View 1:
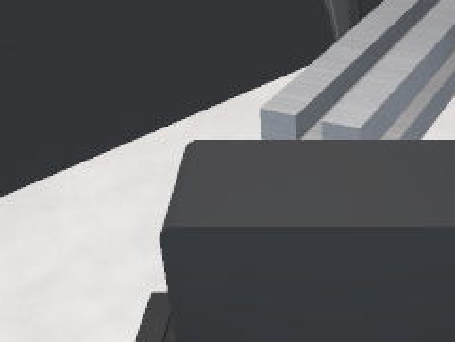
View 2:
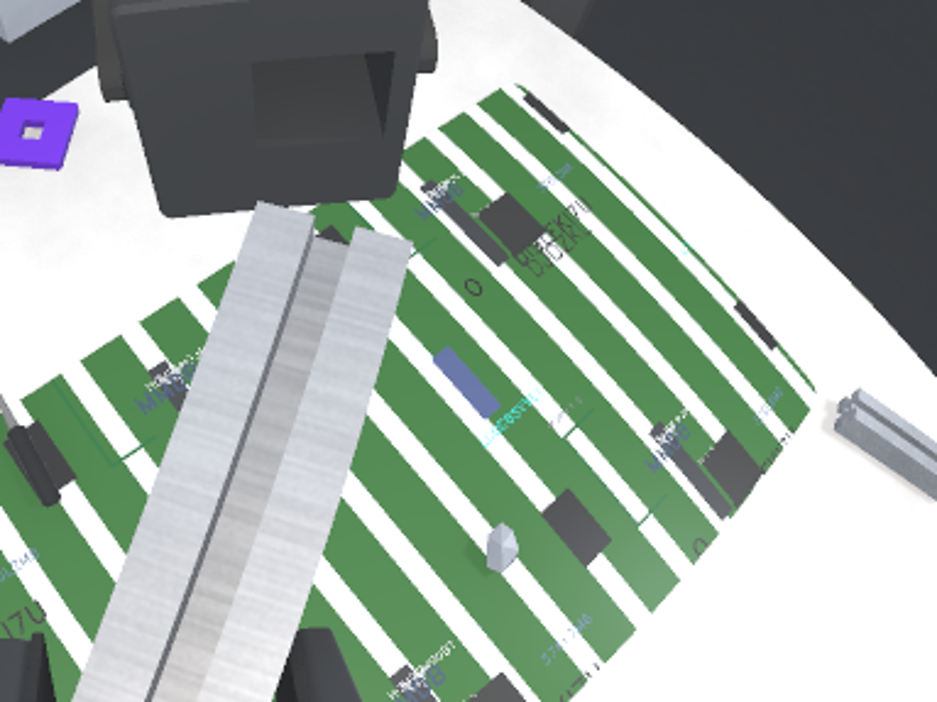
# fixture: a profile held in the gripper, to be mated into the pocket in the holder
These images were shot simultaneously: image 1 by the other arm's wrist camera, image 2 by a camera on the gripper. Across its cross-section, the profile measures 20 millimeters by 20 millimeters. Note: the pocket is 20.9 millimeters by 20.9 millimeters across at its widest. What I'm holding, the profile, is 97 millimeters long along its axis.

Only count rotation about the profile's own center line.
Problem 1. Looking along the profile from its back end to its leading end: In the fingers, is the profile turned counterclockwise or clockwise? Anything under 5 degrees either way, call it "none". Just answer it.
Counterclockwise
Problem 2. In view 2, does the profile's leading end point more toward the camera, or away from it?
Away
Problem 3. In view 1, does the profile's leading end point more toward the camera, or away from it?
Toward
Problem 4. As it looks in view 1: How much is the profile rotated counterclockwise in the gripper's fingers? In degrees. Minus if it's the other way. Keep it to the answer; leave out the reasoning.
-10
